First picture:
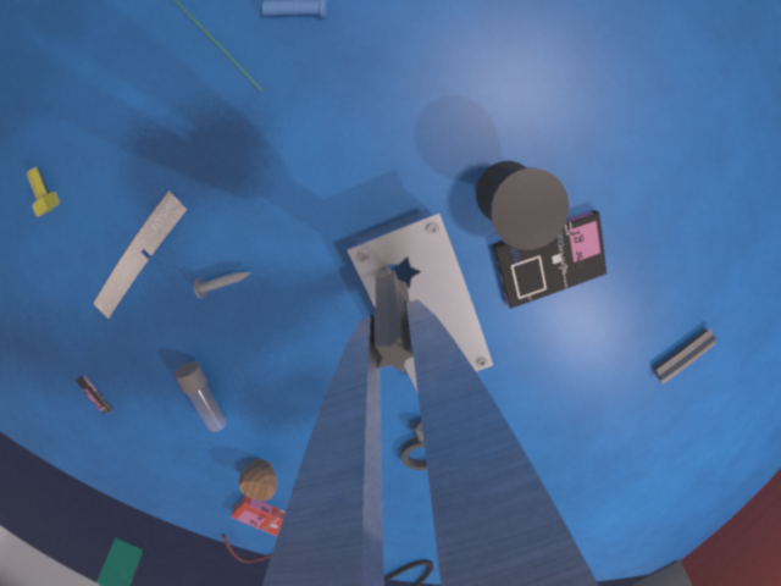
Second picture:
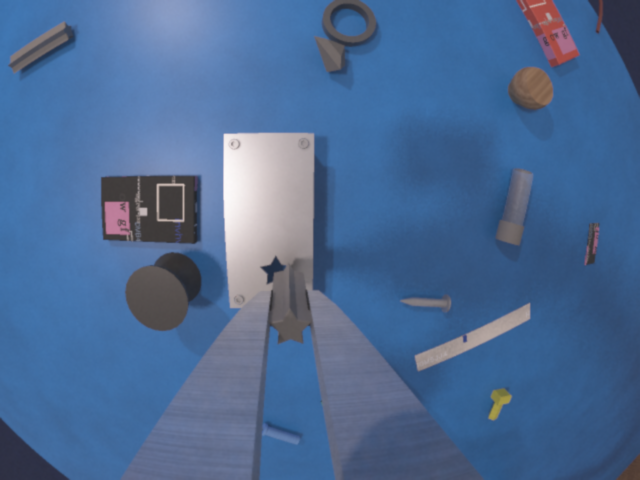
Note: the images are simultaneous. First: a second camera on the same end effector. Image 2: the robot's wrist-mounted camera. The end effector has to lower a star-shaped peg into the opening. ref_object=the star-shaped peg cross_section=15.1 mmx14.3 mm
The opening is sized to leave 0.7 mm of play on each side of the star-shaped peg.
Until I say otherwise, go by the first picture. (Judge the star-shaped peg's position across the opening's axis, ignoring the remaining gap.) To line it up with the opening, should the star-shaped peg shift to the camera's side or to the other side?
the camera's side
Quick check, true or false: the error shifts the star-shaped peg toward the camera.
False
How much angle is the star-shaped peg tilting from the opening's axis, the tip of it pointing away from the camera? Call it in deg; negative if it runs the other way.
0
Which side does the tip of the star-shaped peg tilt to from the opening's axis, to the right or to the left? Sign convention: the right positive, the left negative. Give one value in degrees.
0
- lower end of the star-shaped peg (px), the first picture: [390, 284]
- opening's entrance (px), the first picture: [402, 273]
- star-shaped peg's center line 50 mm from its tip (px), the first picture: [393, 343]
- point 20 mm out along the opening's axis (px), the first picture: [405, 291]
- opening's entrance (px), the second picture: [276, 271]
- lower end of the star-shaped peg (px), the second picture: [288, 276]
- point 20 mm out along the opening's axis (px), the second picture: [274, 284]
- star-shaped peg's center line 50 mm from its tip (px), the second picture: [289, 319]
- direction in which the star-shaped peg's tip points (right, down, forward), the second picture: [-0.10, -0.20, 0.97]
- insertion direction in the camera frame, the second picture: [-0.10, -0.20, 0.97]
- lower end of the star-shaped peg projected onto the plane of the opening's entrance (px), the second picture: [288, 272]
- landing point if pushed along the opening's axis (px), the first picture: [389, 277]
